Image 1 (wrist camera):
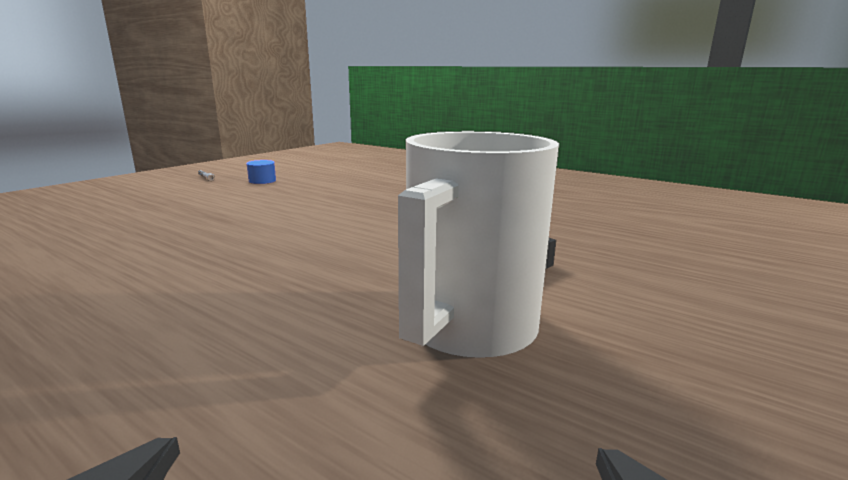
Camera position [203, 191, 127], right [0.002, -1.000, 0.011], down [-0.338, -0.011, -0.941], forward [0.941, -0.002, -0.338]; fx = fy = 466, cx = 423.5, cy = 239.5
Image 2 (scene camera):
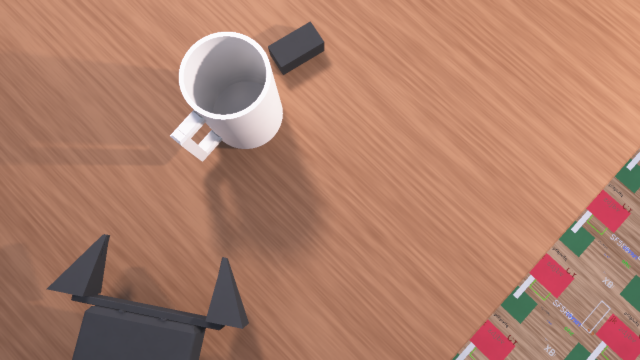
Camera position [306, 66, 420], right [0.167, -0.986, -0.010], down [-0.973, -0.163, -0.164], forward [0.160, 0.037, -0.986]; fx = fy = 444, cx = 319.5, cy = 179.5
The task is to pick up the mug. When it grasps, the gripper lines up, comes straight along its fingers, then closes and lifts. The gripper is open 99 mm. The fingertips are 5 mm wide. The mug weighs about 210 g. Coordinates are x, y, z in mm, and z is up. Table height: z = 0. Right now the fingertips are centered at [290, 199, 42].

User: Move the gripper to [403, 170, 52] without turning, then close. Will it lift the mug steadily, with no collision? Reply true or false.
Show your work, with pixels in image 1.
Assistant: Open fingertips: [361, 244] and [578, 248]
Their height above the table: 52 mm
Way in: clear.
The fingers overlap it by 33 mm from their tips.
Width at the pads: 58 mm
Once gripped, the pads press on it head-on.
Weight: about 210 g
Center of mass: [470, 251]
The pads can hold that.
Answer: true
